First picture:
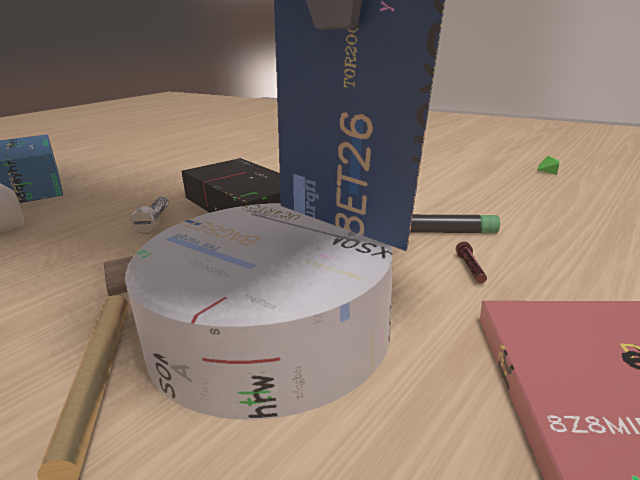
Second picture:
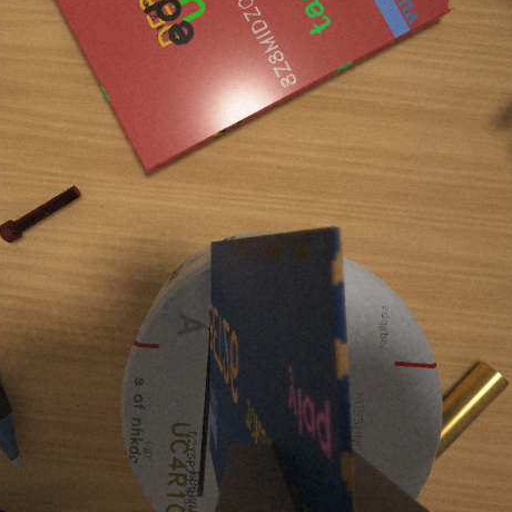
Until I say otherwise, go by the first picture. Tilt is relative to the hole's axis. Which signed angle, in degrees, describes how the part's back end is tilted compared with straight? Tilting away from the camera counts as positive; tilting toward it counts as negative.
-10°
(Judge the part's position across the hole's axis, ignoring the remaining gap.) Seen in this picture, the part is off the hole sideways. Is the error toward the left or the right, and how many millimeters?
Toward the right, 14.5 mm
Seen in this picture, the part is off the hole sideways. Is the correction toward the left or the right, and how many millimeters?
Toward the left, 14.5 mm
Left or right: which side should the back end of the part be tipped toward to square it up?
Left
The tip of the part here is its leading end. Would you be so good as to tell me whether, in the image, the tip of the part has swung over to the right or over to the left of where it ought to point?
It has swung 3° over to the left.
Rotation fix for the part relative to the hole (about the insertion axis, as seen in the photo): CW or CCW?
CW
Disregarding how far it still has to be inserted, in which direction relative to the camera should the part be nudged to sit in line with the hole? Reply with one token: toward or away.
away
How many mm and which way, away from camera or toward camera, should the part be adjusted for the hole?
11.1 mm away from the camera.
